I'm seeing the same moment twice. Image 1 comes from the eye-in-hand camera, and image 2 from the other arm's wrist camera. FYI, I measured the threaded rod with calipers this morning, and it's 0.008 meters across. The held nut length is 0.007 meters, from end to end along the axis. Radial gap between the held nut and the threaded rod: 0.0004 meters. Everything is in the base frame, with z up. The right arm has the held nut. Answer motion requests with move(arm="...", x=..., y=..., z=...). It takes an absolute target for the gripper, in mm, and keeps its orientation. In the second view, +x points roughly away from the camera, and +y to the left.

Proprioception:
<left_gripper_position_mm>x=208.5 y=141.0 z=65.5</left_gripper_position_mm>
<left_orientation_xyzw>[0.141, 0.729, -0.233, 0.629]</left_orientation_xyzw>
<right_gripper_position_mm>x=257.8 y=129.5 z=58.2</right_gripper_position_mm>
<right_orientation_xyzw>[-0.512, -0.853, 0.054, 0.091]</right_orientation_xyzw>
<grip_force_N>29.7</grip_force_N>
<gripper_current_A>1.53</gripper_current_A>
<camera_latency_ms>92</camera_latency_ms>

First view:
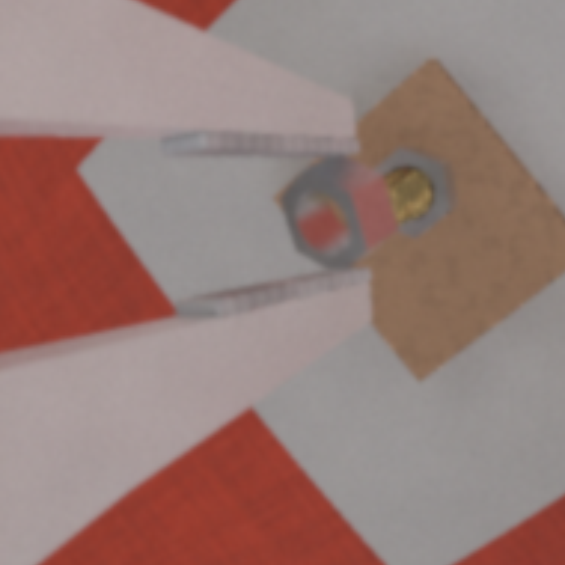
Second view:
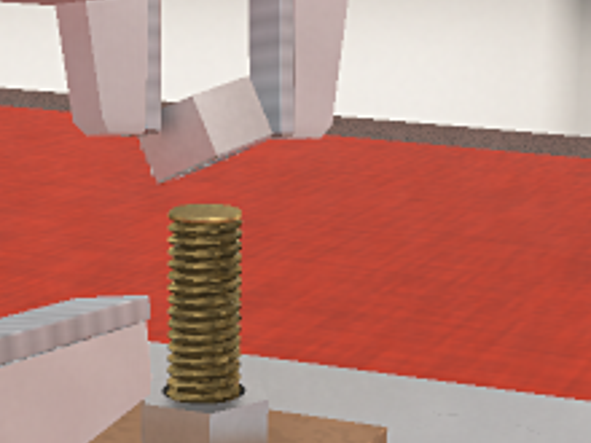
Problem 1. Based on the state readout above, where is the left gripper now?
x=208.5 y=141.0 z=65.5
